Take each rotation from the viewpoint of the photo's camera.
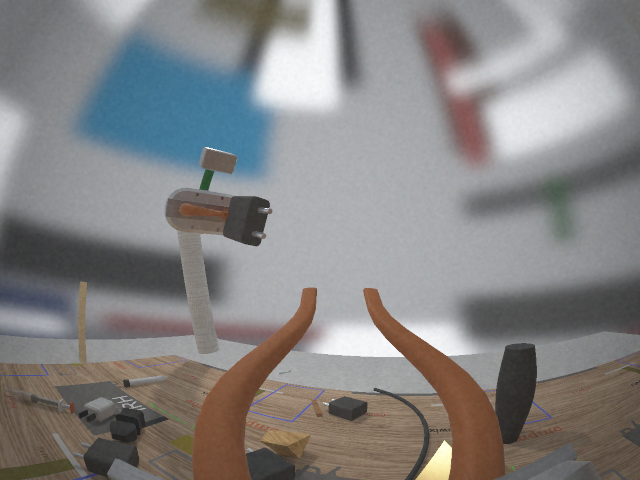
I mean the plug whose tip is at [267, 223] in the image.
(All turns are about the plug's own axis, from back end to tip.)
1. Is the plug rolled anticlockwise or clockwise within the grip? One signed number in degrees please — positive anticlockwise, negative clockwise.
-7

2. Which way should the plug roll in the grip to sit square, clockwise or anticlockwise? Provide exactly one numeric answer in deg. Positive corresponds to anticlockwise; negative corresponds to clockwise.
+7
